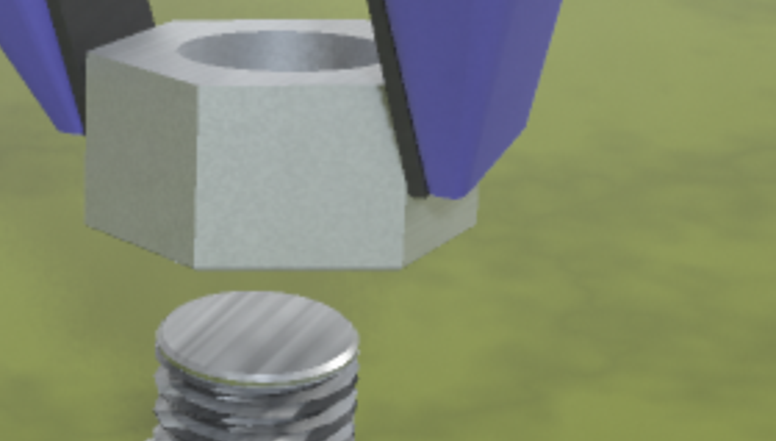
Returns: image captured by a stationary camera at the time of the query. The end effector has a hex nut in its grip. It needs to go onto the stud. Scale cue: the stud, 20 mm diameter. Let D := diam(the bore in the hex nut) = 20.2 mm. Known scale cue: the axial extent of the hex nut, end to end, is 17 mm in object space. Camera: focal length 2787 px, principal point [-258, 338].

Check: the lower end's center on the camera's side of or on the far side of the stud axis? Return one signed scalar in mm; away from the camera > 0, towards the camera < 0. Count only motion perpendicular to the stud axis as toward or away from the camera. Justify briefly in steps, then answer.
Lower end at [279, 226], stud at [257, 331]
Gap along the axis ≈ 9.9 mm
Pushed straight on, it lands at [275, 319]
Its miss has a component of 12.2 px away from the camera
Scale that way ≈ 4.58 px/mm
Offset = 12.2 / 4.58 = 2.7 mm
So: 2.7

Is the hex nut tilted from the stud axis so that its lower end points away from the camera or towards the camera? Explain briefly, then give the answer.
Lower end at [279, 226]
10 mm back along its center line: [282, 123]
If it were straight, that would be at [282, 129]
The difference has a component of 6.9 px away from the camera
At about 4.03 px/mm, that's 6.9 / 4.03 = 1.7 mm
Its top leans asin(1.7 / 10) = 10° that way, so its lower end points towards the camera
So: Towards
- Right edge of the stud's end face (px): [353, 334]
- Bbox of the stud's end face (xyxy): [162, 291, 353, 374]
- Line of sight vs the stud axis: 64°
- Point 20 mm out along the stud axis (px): [263, 139]
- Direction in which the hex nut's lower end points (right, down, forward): [0.02, 0.96, 0.29]
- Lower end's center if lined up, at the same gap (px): [260, 237]
